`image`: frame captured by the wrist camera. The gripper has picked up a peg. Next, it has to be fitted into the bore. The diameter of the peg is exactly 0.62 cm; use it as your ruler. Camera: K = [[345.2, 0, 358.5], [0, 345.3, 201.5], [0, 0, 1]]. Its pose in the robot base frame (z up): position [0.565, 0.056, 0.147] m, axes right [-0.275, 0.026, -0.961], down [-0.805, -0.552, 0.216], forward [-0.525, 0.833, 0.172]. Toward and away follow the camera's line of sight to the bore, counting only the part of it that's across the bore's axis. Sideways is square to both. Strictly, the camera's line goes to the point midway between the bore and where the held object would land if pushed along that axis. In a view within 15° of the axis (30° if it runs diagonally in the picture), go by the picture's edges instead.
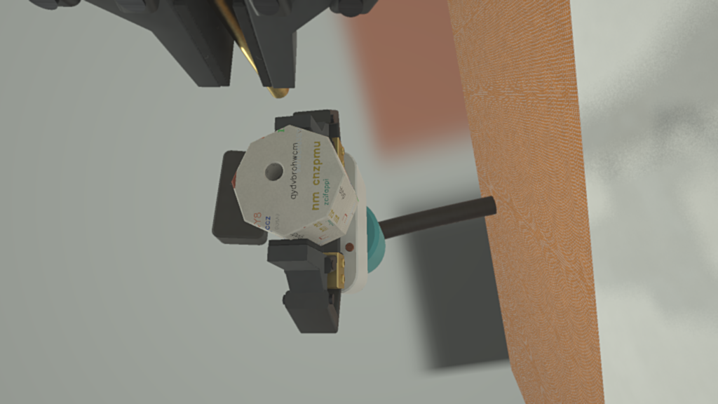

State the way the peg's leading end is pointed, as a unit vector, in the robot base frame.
[-0.75, 0.66, 0.09]

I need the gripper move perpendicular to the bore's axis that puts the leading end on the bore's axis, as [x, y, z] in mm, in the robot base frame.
[-9.8, -13.0, 13.3]

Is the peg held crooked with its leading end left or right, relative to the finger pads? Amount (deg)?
11° right

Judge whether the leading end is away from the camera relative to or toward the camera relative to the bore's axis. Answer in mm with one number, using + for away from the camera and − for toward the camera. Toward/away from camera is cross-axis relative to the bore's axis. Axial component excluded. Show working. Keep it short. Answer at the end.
Leading end at (279, 90), bore at (273, 171)
Gap along the axis ≈ 24.7 mm
Pushed straight in, it lands at (302, 126)
Its miss has a component of 17.4 px away from the camera
Scale that way ≈ 2.3 px/mm
Offset = 17.4 / 2.3 = 7.6 mm
Final answer: 7.6

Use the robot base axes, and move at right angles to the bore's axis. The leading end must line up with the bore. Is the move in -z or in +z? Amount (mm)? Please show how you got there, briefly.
Move right ≈ -19.6 mm, along [0.27, 0.42, -0.87]
Move away from the camera ≈ -7.6 mm, along [0.61, 0.63, 0.49]
z: -19.6 × -0.87 + -7.6 × 0.49 = 13.3 mm
Final answer: 13.3 mm +z

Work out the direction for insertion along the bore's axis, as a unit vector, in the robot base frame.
[-0.75, 0.66, 0.09]

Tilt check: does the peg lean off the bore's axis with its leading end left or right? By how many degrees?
0°

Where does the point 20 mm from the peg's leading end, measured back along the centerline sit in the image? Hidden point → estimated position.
(252, 47)

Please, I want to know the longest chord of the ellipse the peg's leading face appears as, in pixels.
19

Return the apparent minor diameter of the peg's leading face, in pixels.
16

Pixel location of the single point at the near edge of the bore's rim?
(278, 178)

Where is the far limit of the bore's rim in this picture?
(268, 164)

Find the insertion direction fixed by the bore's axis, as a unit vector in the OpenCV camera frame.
[0.14, 0.26, 0.96]

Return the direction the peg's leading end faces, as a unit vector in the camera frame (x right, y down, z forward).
[0.14, 0.26, 0.96]

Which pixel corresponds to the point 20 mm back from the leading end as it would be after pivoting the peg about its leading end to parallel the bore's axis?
(253, 47)
